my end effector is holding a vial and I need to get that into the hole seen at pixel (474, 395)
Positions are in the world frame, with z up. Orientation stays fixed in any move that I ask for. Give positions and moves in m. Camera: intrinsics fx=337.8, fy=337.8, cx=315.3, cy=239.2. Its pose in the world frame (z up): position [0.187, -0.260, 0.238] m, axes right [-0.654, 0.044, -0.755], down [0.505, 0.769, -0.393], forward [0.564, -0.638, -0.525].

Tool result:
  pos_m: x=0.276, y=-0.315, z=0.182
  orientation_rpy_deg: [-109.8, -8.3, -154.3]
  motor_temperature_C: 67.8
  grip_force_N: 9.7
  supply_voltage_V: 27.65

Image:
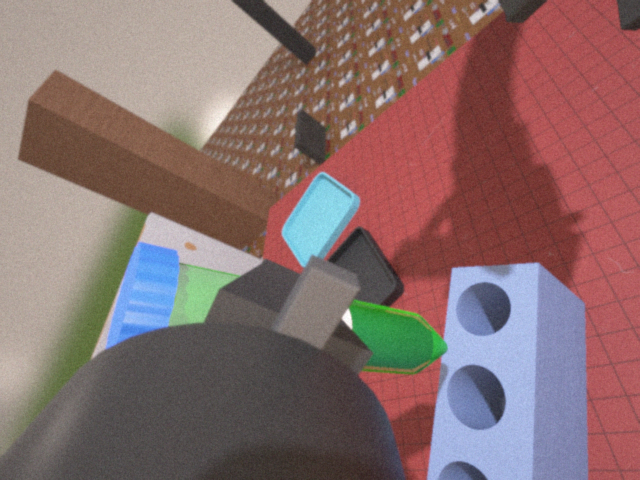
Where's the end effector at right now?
x=0.276, y=-0.315, z=0.182
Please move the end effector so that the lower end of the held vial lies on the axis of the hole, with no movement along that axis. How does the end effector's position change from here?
x=0.003, y=0.017, z=0.000
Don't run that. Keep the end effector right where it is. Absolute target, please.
x=0.276, y=-0.315, z=0.182
